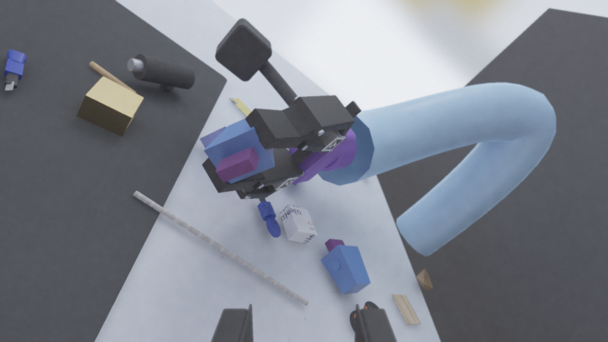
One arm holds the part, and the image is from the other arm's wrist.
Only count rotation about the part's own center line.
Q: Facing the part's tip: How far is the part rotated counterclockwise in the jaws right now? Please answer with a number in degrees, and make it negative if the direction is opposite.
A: -22

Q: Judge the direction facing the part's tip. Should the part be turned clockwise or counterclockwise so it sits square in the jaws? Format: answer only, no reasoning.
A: Counterclockwise
